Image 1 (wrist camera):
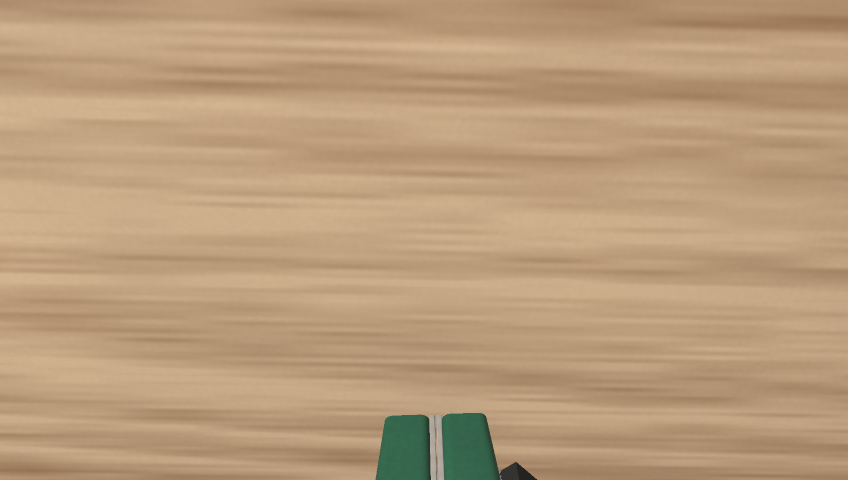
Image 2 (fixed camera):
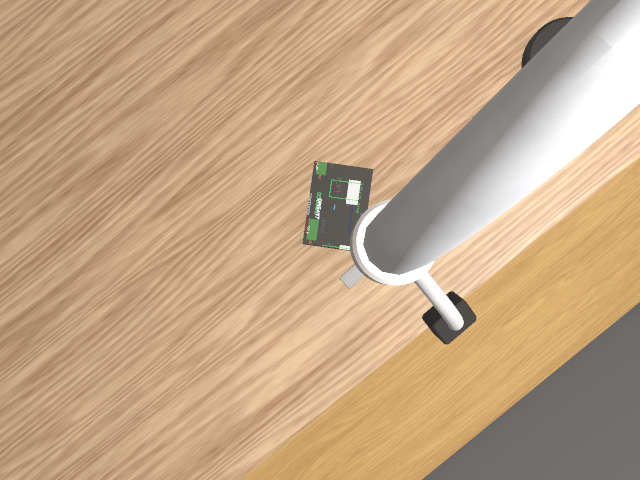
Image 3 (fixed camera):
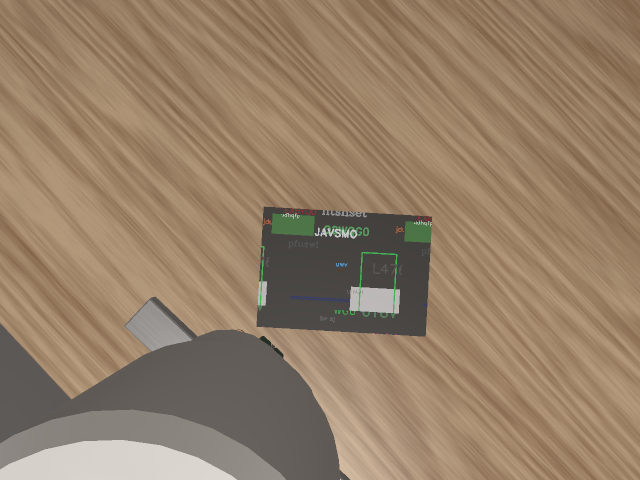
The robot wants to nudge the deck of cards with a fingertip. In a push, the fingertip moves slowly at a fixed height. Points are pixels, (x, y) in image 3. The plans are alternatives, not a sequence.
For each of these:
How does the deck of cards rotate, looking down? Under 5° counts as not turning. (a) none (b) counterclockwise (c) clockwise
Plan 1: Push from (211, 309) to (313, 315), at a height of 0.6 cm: b
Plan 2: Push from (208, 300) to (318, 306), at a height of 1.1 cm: b
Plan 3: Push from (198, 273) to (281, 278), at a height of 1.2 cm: a
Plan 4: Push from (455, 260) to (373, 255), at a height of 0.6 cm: b
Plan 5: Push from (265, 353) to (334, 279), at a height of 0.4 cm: c
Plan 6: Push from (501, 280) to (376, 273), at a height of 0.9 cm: a
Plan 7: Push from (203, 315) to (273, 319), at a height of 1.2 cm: b
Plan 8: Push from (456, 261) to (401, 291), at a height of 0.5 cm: c
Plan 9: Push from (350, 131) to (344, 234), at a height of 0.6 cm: a
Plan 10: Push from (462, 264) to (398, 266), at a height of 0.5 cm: a
